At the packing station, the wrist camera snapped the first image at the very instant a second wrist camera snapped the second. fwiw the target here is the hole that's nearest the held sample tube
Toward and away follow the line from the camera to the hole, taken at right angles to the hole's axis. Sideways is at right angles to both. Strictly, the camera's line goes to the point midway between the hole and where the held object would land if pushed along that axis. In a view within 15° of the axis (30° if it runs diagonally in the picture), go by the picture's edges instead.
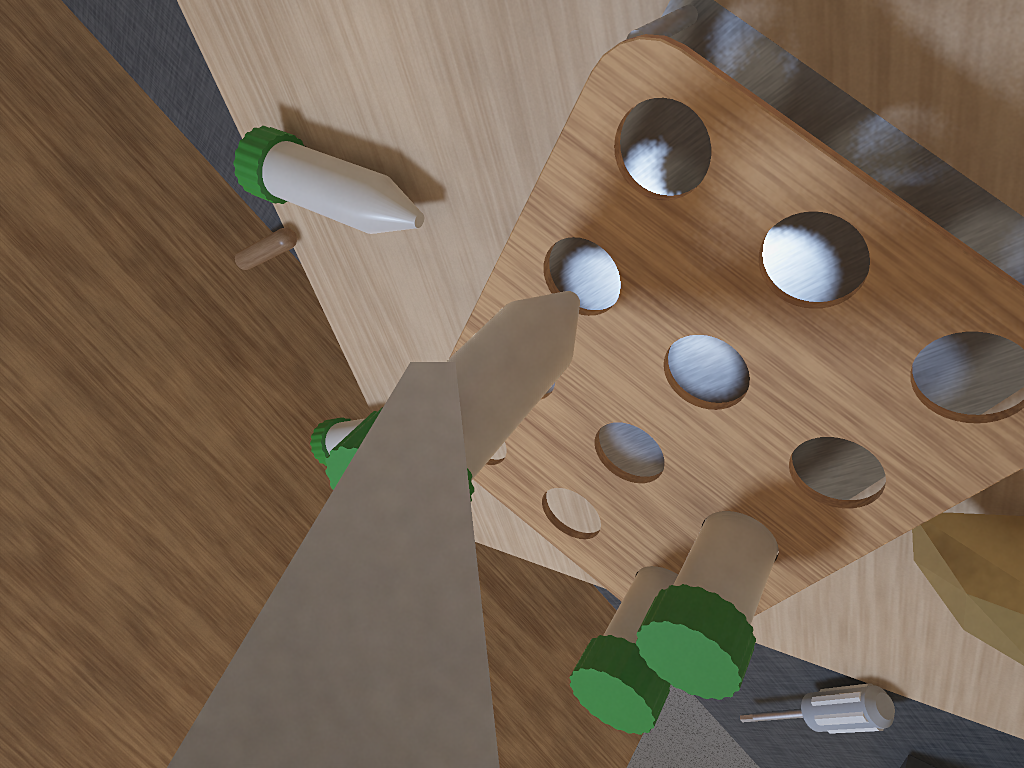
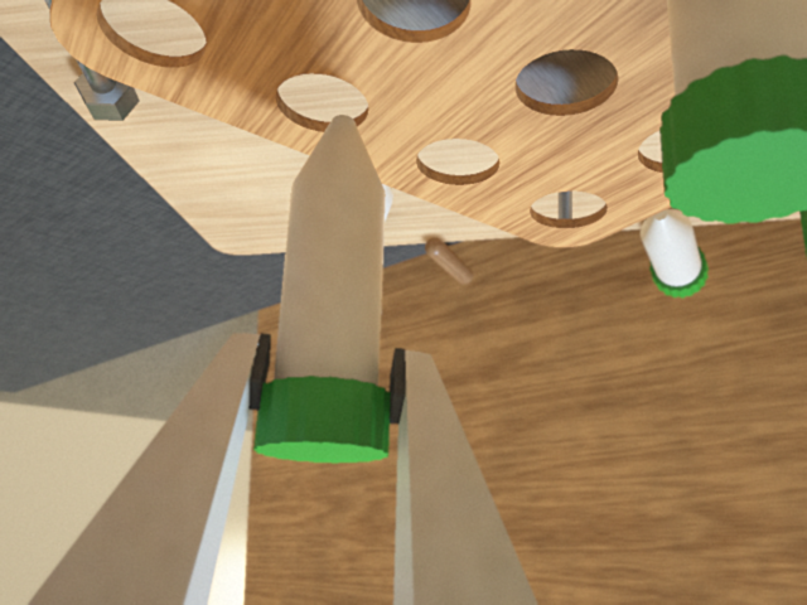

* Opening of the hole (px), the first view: (580, 277)
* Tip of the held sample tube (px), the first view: (570, 299)
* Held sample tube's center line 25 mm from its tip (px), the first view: (526, 347)
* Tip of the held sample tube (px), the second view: (343, 121)
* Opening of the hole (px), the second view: (322, 105)
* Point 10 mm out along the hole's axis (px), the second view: (317, 137)
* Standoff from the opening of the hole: 3.4 mm
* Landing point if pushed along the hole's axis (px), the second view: (344, 110)
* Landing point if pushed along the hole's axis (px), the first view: (576, 294)
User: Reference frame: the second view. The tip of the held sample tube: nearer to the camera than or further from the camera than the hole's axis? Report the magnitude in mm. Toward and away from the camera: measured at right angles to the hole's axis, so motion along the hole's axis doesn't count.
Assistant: Further, 0.8 mm
